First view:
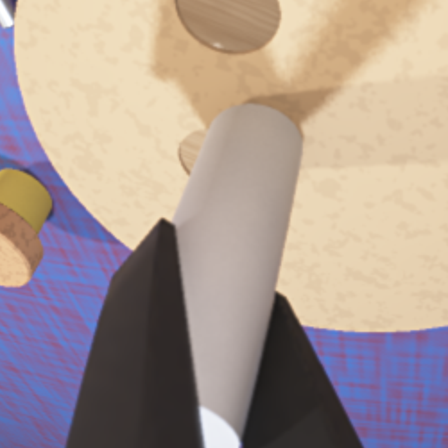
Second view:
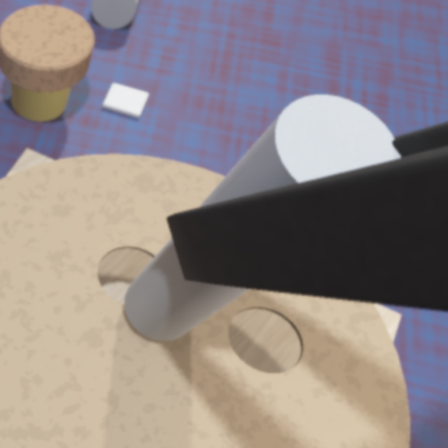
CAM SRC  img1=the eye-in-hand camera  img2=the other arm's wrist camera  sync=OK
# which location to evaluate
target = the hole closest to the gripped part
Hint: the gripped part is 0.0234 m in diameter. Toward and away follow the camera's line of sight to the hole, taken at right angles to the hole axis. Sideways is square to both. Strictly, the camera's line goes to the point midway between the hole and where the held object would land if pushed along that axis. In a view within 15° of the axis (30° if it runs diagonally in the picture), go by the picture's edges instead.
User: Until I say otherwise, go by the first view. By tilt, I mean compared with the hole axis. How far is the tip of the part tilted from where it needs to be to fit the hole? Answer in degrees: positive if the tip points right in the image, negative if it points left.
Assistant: -2°

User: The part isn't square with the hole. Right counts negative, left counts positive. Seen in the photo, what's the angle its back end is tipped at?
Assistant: -2°

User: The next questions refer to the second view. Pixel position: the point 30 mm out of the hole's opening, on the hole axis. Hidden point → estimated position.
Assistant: [158, 220]

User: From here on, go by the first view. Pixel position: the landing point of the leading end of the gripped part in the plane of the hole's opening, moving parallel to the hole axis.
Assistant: [258, 134]

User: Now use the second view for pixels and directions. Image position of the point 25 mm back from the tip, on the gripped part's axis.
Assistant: [196, 274]

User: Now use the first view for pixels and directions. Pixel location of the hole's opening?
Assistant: [221, 163]

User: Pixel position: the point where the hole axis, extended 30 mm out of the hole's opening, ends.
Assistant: [185, 251]

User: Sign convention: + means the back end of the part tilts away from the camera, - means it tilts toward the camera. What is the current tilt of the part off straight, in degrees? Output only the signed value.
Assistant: -8

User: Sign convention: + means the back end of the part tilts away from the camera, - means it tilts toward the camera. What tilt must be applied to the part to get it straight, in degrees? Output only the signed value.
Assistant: +8

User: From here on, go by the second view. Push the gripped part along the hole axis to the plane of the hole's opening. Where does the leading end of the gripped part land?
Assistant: [155, 312]

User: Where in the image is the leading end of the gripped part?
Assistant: [159, 306]

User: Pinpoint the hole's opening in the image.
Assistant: [132, 275]

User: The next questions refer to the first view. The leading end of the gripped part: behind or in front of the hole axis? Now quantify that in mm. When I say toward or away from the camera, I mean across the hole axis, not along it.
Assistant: In front, 14.2 mm

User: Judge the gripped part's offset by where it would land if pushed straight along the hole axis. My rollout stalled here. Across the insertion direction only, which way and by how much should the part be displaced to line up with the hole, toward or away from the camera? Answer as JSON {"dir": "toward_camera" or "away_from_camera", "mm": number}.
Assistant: {"dir": "away_from_camera", "mm": 14.2}

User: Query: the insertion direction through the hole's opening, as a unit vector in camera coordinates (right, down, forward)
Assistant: [0.32, -0.59, 0.74]

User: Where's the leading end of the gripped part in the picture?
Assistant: [254, 145]

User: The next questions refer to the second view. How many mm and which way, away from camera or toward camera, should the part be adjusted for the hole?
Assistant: 8.8 mm away from the camera.

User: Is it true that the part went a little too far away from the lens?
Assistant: No
